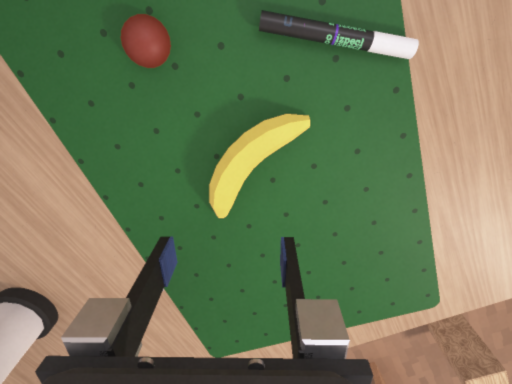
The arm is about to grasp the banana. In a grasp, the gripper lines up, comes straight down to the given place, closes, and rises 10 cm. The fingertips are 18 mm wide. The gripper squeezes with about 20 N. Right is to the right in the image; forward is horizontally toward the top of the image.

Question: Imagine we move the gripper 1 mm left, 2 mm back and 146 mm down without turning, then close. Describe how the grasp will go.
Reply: It slips out of the fingers as they lift.
